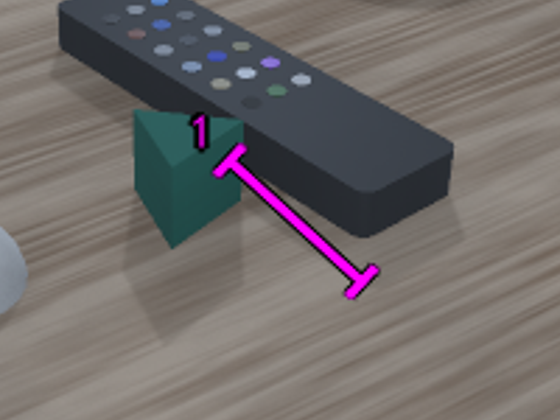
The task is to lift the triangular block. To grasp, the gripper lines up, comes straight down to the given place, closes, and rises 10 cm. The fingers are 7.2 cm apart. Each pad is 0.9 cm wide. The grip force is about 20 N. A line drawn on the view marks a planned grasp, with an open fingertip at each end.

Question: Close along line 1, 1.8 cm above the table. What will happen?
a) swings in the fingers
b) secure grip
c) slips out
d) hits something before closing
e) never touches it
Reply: d
